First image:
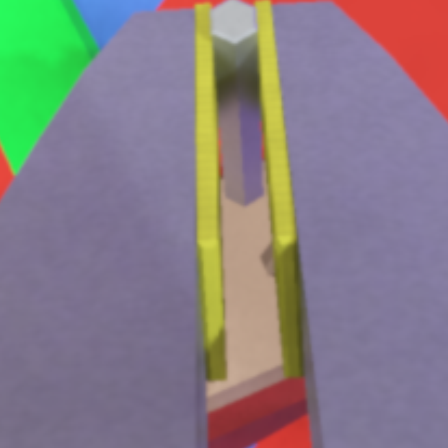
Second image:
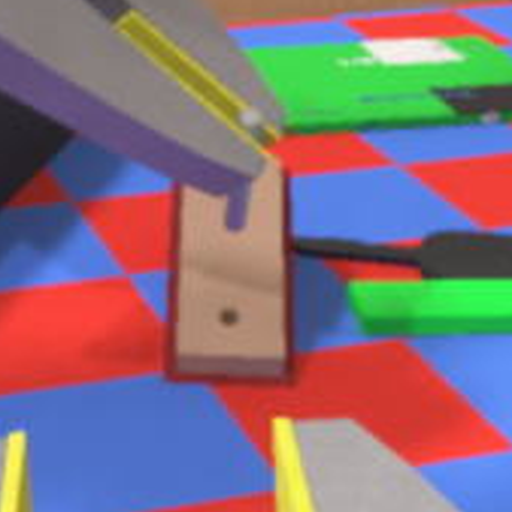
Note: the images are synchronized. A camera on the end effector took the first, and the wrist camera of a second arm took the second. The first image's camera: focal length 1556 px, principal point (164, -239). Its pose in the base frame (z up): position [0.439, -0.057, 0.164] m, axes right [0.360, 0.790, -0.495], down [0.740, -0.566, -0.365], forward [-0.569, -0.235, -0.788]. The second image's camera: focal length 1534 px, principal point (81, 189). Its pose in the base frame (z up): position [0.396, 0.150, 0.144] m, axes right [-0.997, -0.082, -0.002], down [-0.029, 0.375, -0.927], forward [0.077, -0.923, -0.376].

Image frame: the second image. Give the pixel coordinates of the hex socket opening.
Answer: (229, 316)
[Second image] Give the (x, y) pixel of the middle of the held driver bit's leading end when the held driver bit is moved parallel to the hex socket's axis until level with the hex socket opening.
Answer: (229, 307)
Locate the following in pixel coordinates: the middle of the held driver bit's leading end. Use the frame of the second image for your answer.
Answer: (233, 225)
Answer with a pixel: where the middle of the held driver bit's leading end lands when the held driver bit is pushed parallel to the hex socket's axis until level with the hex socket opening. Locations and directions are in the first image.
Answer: (258, 267)
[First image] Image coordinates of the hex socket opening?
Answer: (280, 259)
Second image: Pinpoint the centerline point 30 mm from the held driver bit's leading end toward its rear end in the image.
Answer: (250, 117)
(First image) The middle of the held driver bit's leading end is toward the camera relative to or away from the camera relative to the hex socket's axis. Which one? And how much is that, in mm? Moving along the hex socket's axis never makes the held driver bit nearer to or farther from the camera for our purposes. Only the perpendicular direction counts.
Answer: Toward, 0.5 mm
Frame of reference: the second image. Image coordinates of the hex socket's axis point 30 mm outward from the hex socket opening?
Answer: (234, 213)
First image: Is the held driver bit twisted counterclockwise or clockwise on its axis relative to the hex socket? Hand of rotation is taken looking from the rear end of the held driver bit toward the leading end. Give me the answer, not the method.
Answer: Clockwise
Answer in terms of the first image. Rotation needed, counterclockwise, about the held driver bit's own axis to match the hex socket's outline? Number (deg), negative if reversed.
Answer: 19
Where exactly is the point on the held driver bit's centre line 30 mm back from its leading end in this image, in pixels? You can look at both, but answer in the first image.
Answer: (233, 20)
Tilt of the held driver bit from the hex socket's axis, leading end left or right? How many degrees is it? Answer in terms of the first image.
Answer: Left, 3°
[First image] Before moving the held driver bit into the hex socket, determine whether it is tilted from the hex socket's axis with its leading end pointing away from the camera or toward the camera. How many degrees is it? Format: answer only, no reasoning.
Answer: Toward, 4°
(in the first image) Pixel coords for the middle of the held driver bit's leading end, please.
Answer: (243, 187)
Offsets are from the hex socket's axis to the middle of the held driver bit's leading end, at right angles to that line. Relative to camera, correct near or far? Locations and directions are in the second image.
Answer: Near
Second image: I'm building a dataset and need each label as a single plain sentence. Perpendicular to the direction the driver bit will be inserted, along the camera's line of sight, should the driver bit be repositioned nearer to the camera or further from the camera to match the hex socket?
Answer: It should be repositioned nearer to the camera.
